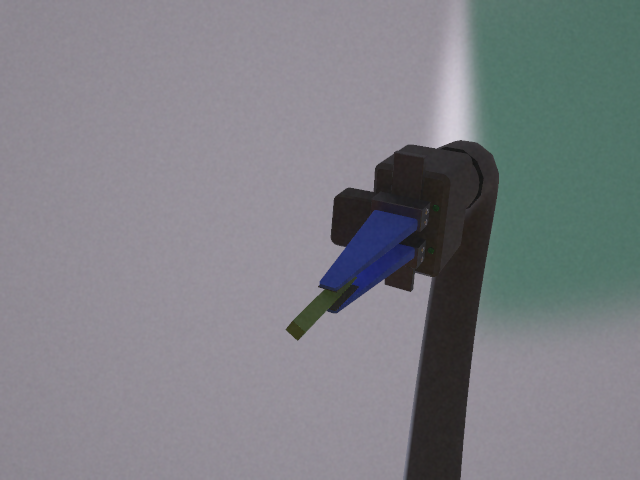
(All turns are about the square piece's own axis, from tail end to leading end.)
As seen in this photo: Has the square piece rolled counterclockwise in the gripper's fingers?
no

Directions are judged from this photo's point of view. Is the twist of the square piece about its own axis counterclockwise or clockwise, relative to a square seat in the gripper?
clockwise

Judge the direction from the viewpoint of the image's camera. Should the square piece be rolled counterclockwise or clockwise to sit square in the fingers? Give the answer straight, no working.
counterclockwise

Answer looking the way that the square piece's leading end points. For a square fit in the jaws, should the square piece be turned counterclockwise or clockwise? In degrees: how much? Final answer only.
clockwise, 32°
